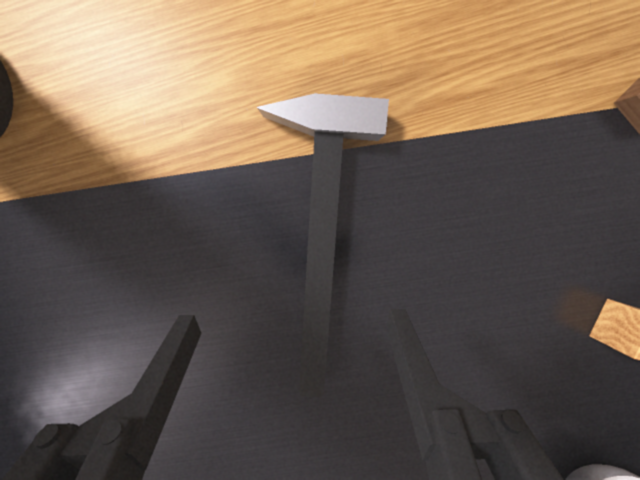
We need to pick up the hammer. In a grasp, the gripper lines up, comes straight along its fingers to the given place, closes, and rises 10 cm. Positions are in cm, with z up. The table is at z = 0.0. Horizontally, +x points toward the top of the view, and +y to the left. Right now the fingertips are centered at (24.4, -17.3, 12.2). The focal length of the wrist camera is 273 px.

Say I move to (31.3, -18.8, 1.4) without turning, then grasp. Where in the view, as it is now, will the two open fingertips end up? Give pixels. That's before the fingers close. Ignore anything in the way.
(277, 164) and (374, 162)

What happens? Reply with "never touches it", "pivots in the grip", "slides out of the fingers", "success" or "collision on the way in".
success
